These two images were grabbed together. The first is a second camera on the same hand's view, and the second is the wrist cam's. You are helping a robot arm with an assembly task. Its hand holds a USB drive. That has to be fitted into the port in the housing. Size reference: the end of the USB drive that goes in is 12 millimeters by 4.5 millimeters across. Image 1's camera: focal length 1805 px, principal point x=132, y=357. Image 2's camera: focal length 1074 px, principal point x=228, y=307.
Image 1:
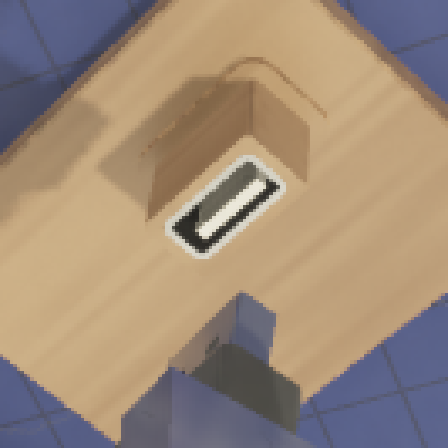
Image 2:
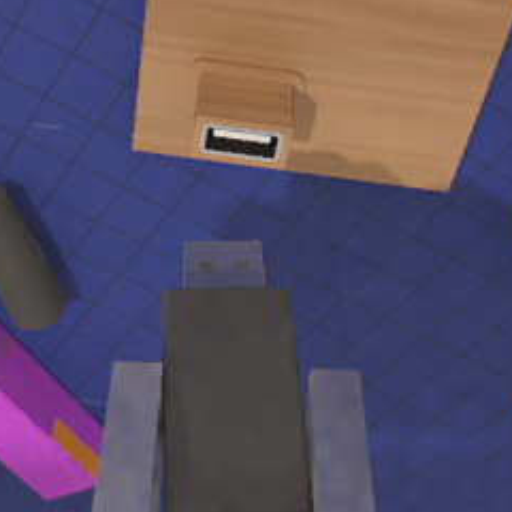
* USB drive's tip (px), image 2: x=221, y=250
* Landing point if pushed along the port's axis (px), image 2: x=227, y=142
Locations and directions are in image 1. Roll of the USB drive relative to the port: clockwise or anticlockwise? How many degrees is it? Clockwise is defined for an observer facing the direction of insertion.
Anticlockwise, 6.2 degrees
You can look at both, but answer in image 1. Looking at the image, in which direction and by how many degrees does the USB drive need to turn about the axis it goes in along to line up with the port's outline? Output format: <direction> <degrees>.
clockwise 6.2
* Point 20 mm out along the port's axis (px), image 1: x=211, y=312
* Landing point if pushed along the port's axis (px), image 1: x=238, y=193
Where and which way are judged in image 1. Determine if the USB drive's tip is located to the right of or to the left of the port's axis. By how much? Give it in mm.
Right, 1.3 mm
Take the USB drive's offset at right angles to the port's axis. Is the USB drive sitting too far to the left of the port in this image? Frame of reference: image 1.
No
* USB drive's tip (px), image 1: x=222, y=337
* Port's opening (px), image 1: x=224, y=207
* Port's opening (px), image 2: x=241, y=142
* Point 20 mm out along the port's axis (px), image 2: x=237, y=221
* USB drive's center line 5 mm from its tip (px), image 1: x=215, y=370
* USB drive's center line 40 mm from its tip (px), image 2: x=235, y=464
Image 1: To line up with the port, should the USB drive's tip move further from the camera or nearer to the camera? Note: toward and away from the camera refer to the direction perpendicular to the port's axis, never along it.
Further
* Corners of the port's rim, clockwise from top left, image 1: x=169, y=228, x=248, y=158, x=281, y=187, x=202, y=255
